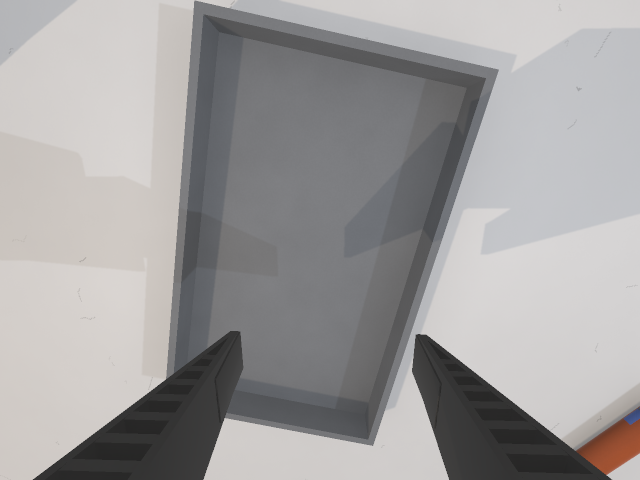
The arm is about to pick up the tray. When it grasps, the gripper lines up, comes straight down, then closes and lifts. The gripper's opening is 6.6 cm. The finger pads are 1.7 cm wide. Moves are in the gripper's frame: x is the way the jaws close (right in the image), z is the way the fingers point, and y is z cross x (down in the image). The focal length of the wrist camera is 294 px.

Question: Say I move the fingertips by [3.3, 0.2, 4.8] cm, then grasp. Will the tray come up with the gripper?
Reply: Yes.
